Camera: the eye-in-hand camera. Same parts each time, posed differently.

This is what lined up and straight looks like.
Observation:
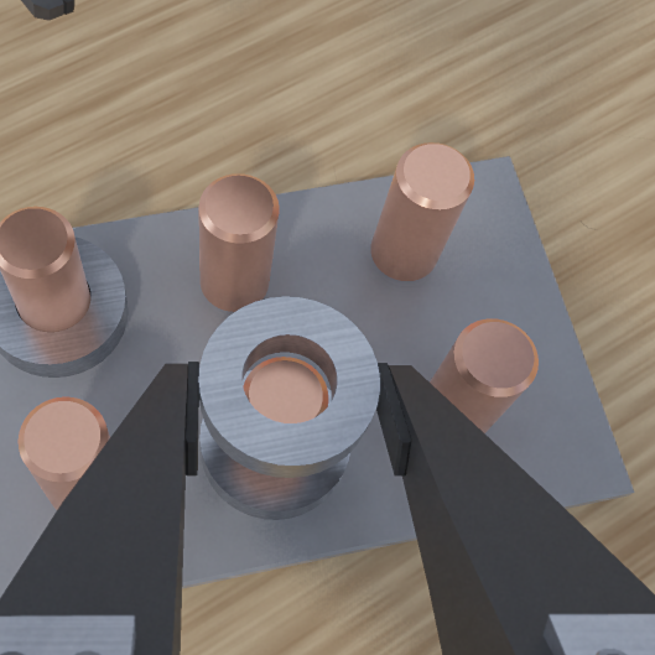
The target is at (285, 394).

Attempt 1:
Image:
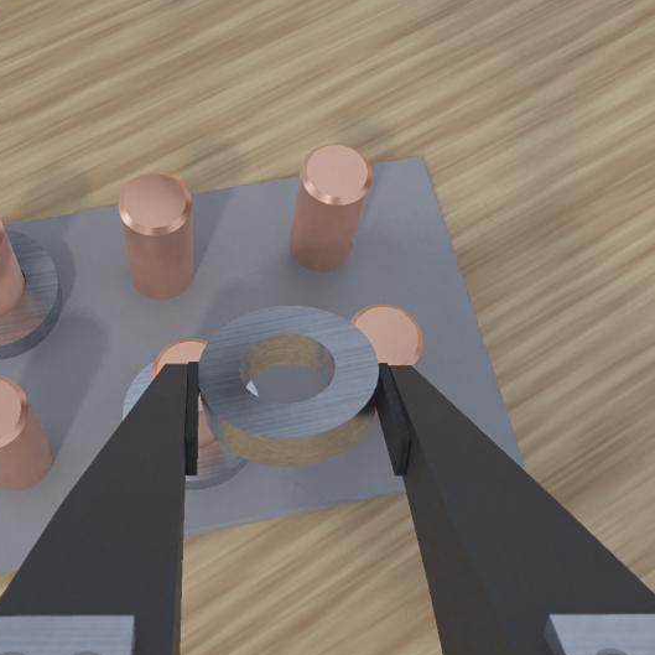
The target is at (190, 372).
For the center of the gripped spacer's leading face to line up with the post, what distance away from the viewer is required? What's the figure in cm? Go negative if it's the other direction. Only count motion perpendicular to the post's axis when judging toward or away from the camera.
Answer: 1.07
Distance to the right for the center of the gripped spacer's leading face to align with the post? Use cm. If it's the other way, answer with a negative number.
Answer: -2.10
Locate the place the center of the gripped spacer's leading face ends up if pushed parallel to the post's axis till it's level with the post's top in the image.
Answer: (281, 426)

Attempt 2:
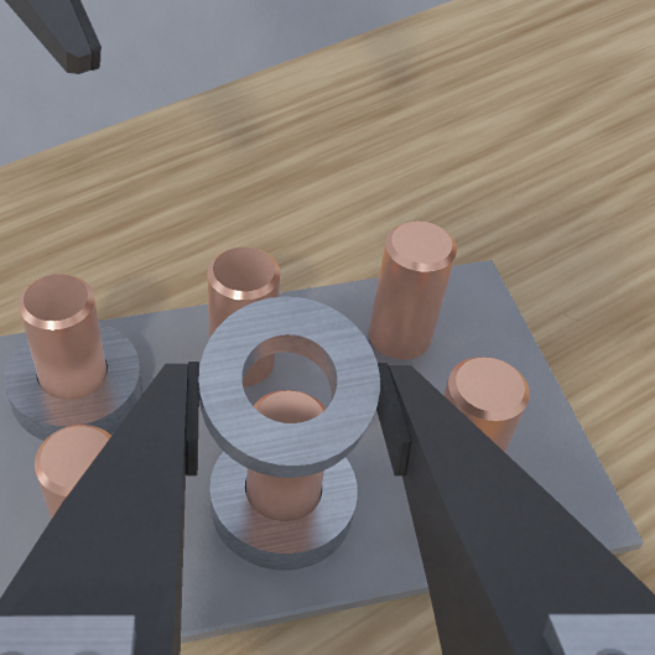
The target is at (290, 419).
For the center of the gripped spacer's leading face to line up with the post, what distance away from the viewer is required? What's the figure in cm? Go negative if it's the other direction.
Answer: 0.17
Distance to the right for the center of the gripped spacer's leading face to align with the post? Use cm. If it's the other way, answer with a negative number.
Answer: 0.13
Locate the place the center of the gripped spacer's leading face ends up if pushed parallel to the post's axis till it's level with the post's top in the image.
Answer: (283, 425)
